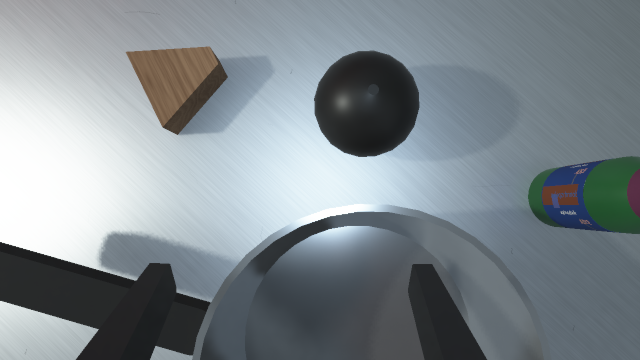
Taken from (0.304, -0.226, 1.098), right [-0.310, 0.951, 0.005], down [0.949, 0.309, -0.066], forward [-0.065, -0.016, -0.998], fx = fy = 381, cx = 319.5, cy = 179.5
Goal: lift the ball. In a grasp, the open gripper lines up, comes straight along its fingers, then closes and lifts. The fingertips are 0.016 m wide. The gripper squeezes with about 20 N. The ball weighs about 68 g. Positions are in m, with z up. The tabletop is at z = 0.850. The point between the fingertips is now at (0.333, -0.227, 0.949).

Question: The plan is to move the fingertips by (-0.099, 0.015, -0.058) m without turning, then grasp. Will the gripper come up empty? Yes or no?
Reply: No

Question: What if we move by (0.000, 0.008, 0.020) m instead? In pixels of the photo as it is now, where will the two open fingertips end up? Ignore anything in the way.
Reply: (174, 295) and (448, 295)

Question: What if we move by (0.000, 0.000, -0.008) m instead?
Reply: (180, 272) and (405, 273)
